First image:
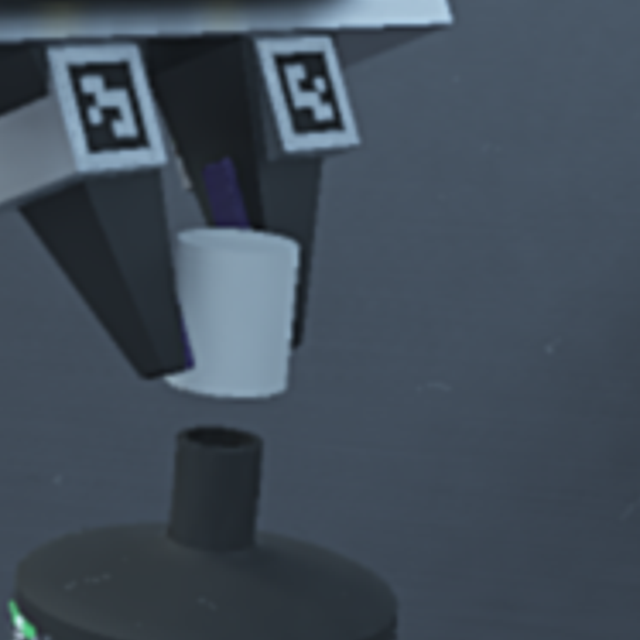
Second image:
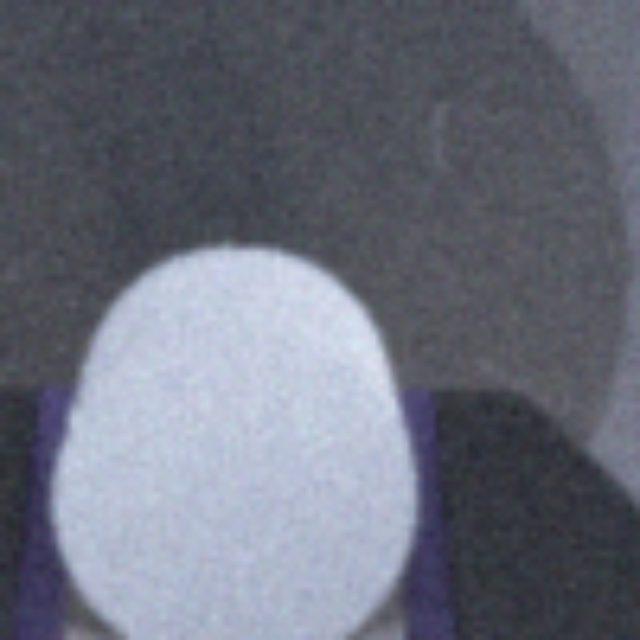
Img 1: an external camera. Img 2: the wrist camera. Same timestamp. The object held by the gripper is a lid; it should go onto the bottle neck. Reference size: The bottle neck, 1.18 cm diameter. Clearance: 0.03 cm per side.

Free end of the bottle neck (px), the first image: (220, 437)
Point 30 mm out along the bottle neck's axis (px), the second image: (236, 524)
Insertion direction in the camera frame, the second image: [0.05, -0.05, 1.00]
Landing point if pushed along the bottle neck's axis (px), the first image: (220, 437)
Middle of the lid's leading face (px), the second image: (236, 396)
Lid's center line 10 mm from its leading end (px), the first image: (232, 309)
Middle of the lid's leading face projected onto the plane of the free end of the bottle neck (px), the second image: (235, 363)
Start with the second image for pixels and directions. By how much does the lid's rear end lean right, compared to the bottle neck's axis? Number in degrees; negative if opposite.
0
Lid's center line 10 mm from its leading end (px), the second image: (235, 447)
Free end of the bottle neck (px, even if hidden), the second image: (235, 361)
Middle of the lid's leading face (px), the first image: (225, 382)
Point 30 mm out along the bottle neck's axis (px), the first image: (241, 217)
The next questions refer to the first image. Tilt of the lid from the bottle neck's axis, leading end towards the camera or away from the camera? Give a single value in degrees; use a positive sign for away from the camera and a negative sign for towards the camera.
0
